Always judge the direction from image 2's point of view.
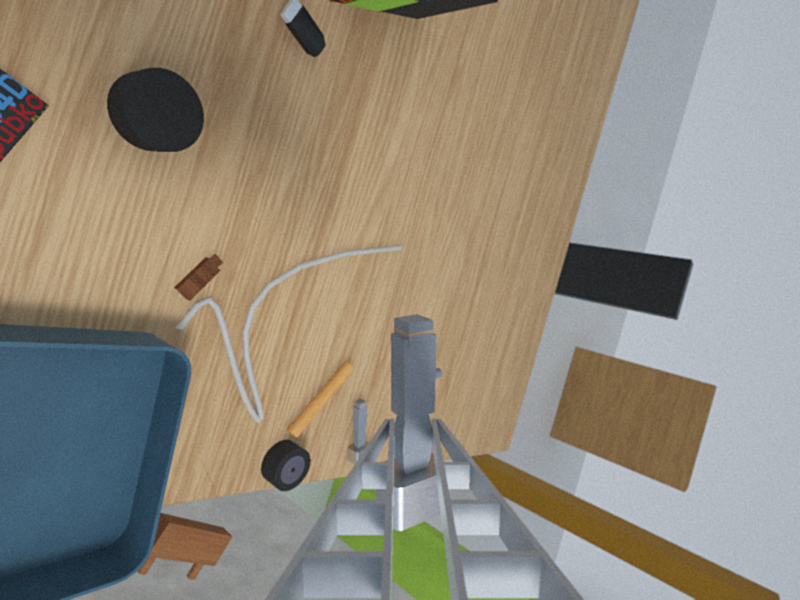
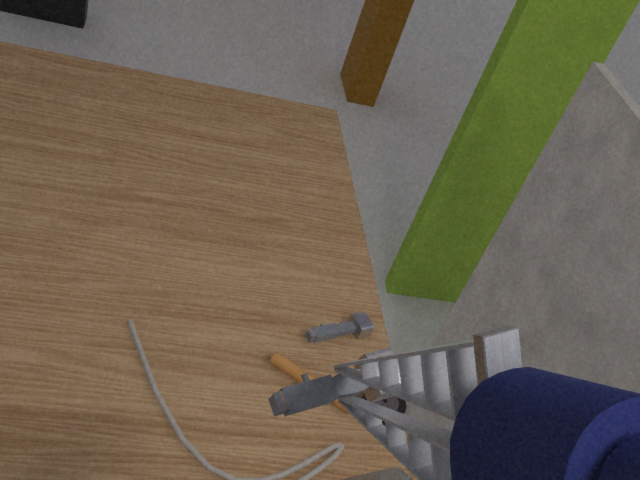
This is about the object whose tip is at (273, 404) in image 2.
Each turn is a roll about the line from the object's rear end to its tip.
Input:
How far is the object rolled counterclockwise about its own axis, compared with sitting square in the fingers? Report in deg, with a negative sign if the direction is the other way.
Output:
31
